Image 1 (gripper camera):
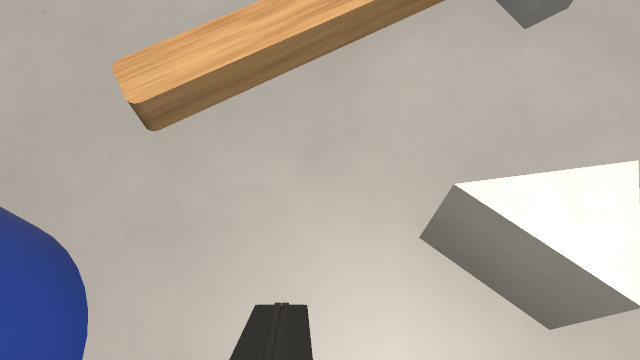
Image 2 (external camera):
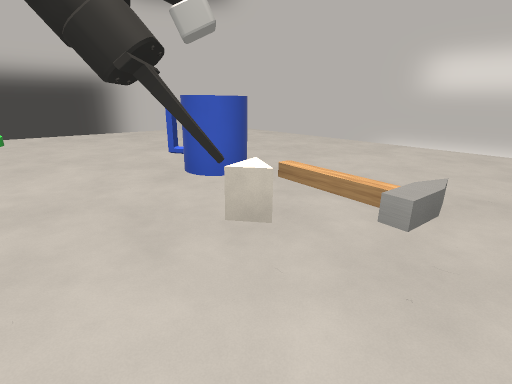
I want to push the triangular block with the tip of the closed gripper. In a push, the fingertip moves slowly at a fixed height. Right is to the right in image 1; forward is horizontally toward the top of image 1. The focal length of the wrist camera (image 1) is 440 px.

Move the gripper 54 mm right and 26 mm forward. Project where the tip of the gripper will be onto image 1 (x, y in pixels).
(486, 214)

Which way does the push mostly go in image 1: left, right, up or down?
right

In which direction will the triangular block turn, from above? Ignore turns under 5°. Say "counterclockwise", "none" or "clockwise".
clockwise

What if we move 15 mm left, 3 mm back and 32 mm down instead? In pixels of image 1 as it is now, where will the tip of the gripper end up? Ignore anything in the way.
(242, 340)

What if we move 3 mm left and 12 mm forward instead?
(273, 265)
